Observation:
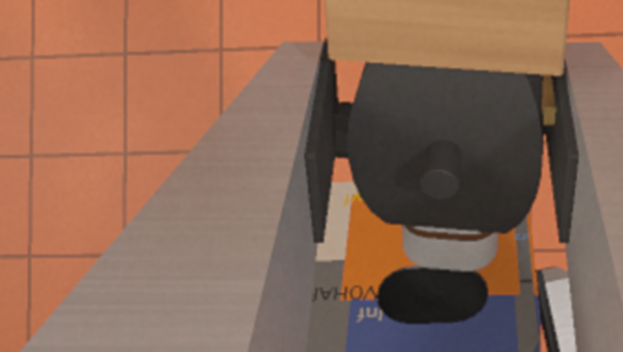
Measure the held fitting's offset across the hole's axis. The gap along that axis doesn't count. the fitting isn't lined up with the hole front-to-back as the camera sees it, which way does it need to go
forward, toward the camera
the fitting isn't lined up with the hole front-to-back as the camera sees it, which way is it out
back, away from the camera
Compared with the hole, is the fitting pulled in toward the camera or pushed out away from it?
Pushed out
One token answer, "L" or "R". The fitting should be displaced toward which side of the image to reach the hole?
L
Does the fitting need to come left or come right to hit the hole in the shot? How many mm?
Left, 2.8 mm
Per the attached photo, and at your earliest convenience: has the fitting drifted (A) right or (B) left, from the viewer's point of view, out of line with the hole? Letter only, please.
A
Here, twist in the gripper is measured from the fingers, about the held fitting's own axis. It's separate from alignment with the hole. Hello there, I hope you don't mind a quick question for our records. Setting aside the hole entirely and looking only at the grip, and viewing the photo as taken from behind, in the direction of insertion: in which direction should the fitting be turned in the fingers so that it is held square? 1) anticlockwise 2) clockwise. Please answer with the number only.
1
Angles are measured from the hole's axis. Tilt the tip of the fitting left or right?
Right
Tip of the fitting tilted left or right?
Left
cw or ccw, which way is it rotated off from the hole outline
cw
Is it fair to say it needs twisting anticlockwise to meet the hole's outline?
Yes
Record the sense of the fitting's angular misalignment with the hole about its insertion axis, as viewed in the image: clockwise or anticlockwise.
clockwise
